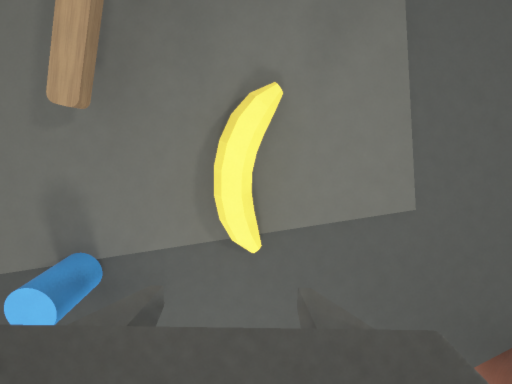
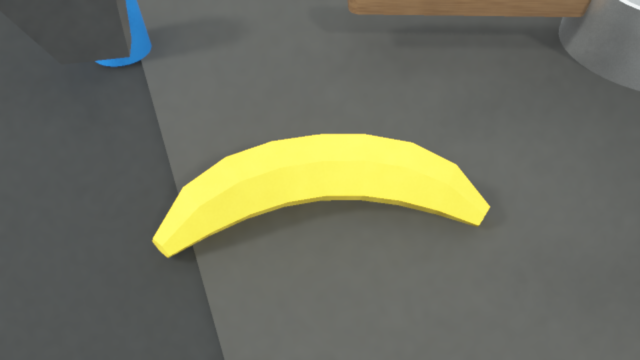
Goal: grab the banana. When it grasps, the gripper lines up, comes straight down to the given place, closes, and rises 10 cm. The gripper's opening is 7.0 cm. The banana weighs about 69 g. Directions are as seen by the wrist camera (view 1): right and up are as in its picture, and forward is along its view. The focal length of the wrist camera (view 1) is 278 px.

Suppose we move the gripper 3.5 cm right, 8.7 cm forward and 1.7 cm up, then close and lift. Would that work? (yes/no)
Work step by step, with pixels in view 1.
Open fingertips: (239, 236) and (323, 237)
Their height above the table: 2.1 cm
Way in: a finger hits the banana at (233, 231).
Answer: no

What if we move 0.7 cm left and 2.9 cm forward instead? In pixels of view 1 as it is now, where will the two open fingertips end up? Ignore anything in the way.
(167, 278) and (278, 280)

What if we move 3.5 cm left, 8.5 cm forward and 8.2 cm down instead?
(155, 356) and (239, 357)

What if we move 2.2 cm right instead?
(205, 295) and (338, 297)

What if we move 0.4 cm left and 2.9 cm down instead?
(156, 350) and (290, 352)

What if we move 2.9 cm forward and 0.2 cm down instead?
(179, 281) and (290, 283)

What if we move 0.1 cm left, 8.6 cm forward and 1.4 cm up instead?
(196, 239) and (280, 241)

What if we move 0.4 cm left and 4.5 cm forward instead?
(179, 271) and (281, 272)

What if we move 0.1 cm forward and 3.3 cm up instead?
(164, 231) and (297, 234)
